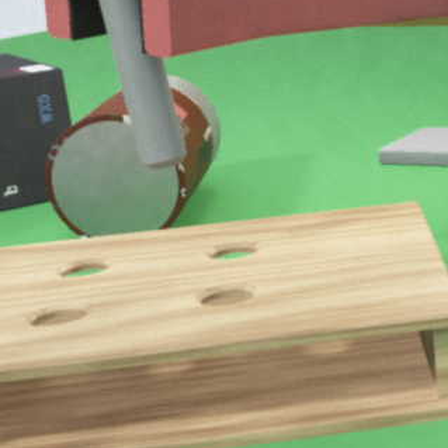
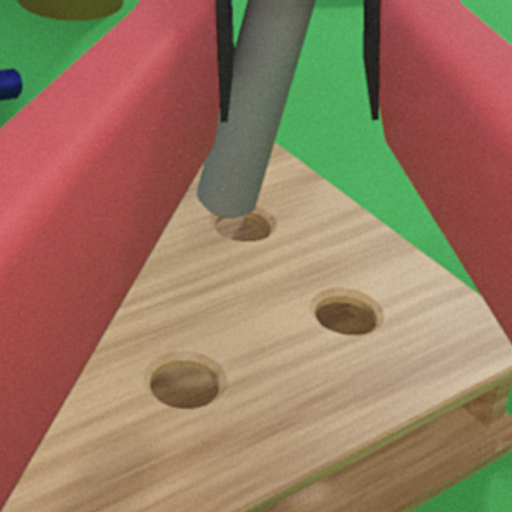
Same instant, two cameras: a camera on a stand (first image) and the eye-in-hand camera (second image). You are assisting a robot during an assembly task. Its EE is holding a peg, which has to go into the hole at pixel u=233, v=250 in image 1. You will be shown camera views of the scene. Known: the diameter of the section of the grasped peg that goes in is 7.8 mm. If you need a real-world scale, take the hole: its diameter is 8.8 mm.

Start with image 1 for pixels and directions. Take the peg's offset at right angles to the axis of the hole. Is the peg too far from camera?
No
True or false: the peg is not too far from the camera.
True
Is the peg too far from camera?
No
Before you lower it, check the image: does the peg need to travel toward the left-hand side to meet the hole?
No
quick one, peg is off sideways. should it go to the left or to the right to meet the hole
to the right
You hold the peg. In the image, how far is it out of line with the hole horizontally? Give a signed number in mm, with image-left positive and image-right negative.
+9.4 mm
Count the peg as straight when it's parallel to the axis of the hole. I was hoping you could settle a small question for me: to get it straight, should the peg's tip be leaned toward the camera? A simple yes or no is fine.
No
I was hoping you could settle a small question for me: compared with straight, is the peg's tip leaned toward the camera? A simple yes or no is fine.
Yes
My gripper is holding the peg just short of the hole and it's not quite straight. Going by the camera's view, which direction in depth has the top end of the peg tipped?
Away from the camera
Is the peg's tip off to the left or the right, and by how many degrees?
The right, 5.4°
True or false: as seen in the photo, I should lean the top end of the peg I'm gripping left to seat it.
False
